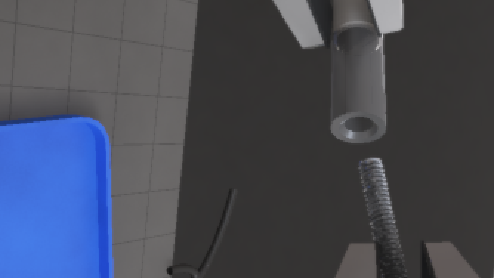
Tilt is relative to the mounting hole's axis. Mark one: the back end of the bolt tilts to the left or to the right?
right
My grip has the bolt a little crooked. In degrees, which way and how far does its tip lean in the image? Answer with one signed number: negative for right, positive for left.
10°
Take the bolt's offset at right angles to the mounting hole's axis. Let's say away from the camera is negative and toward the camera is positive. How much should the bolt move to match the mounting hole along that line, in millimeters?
+12.1 mm
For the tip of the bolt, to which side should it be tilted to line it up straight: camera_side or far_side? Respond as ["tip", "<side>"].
["tip", "far_side"]
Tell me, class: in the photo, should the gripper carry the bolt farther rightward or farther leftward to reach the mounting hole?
It should carry it farther leftward.
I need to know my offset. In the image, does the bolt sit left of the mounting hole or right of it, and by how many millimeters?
Right of it, 2.6 mm
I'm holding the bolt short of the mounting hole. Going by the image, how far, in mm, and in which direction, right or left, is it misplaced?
2.6 mm, right
